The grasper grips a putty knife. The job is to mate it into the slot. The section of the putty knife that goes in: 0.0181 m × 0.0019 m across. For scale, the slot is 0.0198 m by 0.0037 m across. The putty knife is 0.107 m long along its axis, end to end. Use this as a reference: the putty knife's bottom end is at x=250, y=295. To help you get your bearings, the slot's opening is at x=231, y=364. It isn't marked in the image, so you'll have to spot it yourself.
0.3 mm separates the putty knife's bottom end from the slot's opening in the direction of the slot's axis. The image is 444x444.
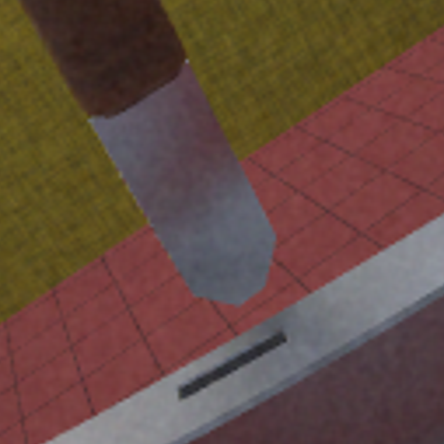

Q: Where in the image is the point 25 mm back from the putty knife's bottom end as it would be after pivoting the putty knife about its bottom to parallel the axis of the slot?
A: x=182, y=187

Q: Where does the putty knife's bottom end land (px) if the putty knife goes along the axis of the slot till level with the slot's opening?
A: x=251, y=296

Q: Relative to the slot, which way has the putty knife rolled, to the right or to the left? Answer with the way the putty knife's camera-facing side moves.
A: Right

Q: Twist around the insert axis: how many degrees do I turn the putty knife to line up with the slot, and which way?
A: 14°, clockwise

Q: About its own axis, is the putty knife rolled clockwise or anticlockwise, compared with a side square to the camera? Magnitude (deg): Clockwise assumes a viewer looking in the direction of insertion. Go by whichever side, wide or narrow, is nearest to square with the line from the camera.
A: 12 degrees anticlockwise

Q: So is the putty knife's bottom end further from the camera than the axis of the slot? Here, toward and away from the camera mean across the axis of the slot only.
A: Yes

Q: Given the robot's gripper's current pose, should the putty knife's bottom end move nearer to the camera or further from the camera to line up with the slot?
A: Nearer

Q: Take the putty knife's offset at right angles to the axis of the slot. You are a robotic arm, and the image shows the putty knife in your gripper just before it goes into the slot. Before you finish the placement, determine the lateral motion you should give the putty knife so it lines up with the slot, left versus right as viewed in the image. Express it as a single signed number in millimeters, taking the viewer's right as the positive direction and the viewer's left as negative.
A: -9.5 mm

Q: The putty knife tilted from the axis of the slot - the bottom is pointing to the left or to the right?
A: Left

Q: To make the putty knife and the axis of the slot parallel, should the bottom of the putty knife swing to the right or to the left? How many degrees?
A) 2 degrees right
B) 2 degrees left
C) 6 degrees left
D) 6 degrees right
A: A

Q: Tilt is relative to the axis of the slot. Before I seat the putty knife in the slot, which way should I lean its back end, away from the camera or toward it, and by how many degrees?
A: Away from the camera, by 7 degrees.

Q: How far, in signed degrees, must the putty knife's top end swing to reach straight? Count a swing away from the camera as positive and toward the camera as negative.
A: +7°
